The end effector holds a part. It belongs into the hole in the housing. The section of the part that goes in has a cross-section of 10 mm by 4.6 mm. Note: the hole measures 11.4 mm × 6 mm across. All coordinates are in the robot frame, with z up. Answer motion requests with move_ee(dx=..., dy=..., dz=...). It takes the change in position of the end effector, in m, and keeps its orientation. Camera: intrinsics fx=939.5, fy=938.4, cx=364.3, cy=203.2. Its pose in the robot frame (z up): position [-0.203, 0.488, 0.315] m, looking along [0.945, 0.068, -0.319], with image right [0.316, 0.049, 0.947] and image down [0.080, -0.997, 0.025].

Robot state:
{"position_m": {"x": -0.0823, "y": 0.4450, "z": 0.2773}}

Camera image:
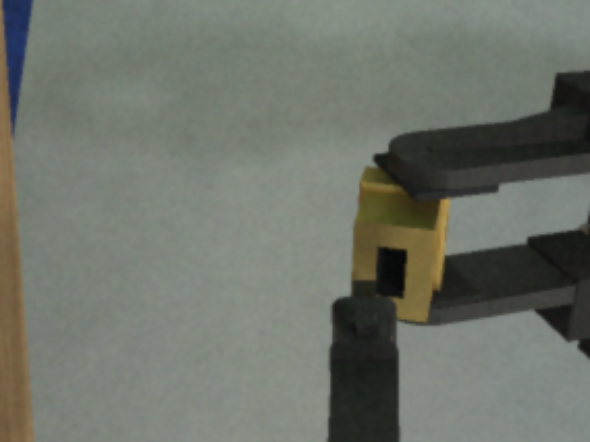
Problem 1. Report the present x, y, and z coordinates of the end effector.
{"x": -0.0823, "y": 0.4450, "z": 0.2773}
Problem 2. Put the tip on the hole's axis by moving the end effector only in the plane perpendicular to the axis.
move_ee(dx=-0.0005, dy=0.0021, dz=0.0043)
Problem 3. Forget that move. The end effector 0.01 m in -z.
move_ee(dx=0.0000, dy=0.0000, dz=-0.0100)
